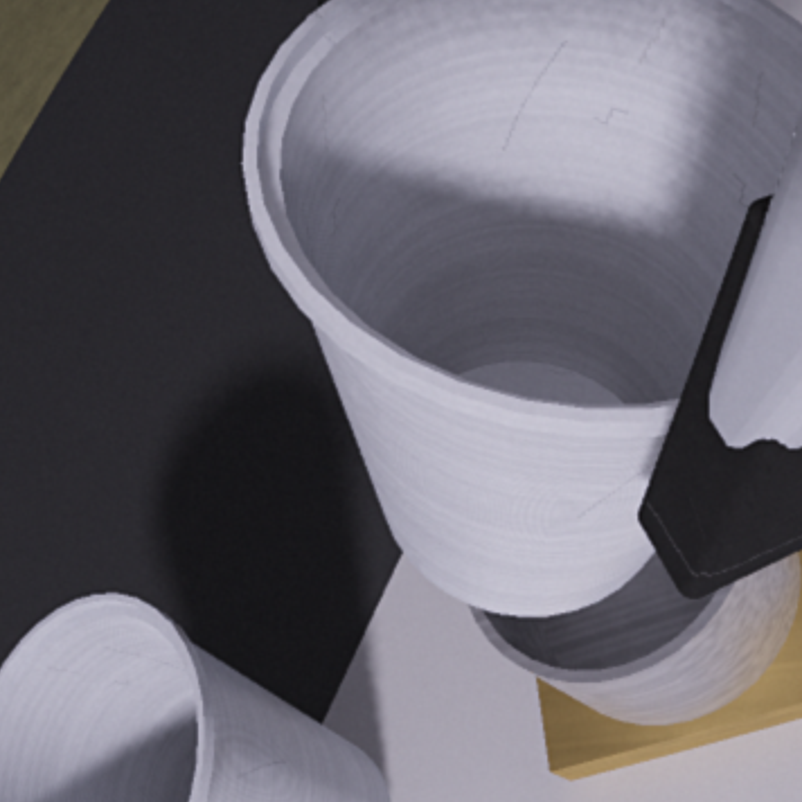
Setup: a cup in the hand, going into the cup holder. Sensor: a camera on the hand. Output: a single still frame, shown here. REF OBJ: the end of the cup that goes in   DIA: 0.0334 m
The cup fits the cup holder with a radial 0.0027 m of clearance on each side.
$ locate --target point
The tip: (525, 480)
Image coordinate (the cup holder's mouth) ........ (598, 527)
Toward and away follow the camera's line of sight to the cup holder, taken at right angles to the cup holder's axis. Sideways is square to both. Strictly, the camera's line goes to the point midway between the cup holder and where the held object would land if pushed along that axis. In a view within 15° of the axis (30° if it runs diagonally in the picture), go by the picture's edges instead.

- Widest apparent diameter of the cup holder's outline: 293 px
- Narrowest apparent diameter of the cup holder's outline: 249 px
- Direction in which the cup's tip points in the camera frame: [0.00, 0.34, 0.94]
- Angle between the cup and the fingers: 0.0°
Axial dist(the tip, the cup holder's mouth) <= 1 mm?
No
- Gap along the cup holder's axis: 21.7 mm
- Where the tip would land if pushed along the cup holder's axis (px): (600, 545)
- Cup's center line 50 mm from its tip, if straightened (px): (253, 253)
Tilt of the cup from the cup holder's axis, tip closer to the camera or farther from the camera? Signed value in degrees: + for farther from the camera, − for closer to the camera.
21.1
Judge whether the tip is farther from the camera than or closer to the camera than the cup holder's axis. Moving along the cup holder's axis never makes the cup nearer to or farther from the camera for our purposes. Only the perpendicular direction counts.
Closer
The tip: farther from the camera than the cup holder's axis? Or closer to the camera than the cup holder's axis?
Closer
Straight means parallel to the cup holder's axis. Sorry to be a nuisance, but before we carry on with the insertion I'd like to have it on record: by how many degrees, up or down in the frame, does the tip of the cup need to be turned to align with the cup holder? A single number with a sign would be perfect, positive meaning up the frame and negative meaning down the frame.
+23.6°
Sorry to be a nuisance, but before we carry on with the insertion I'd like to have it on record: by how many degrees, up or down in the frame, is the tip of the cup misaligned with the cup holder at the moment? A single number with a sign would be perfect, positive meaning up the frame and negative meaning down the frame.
-23.6°
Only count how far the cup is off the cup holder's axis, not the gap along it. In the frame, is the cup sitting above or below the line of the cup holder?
Below
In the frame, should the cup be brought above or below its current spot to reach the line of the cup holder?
Above
